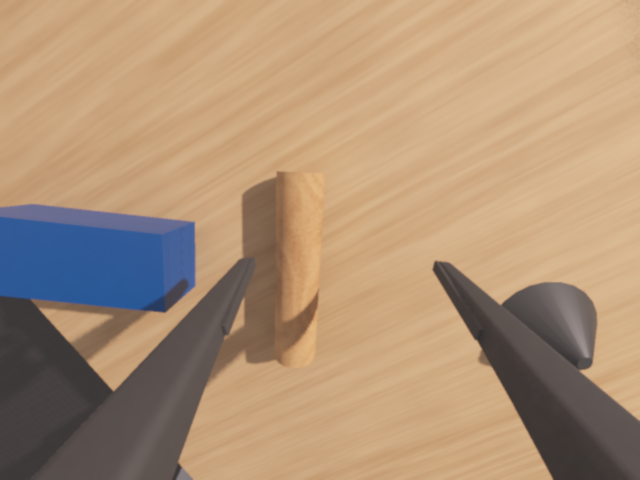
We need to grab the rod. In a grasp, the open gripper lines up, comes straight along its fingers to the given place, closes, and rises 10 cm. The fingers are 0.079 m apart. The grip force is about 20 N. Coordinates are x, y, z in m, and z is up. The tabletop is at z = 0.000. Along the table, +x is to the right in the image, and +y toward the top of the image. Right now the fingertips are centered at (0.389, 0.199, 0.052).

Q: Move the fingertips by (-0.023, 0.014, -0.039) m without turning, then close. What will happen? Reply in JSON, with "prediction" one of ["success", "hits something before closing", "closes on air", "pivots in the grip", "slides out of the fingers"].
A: {"prediction": "success"}
